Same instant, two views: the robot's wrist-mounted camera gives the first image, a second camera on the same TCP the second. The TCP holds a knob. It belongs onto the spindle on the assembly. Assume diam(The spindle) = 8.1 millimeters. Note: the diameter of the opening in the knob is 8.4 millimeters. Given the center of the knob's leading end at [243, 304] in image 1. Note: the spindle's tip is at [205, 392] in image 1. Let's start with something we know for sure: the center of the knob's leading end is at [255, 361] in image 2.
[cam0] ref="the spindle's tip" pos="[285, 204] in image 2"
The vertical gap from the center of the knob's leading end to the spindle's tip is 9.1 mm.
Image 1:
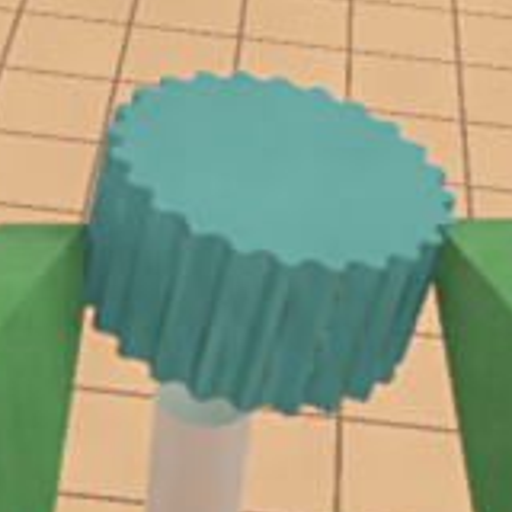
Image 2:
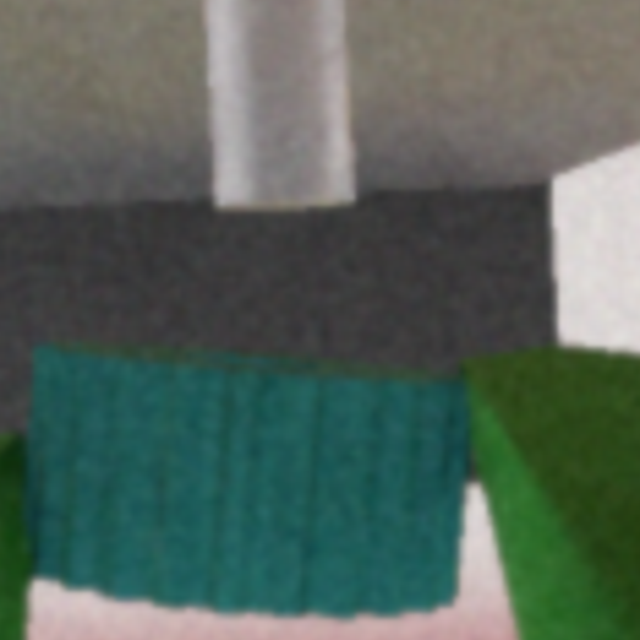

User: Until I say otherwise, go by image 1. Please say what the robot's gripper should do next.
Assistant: Tilt the knob's back end 7° left and 2° closer to the camera, pivoting on its leading end. Shift the knob 2 mm left. Then push it straight on.
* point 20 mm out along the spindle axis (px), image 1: [228, 185]
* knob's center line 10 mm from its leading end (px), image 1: [274, 196]
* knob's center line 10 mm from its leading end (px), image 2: [242, 529]
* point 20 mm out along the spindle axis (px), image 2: [302, 543]
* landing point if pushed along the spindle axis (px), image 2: [247, 206]
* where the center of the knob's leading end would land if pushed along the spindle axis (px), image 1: [232, 393]
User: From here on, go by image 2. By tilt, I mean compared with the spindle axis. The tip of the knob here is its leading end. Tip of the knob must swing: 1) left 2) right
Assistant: 1
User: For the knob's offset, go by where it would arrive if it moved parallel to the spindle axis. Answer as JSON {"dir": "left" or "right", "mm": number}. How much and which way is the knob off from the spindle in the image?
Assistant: {"dir": "left", "mm": 2}
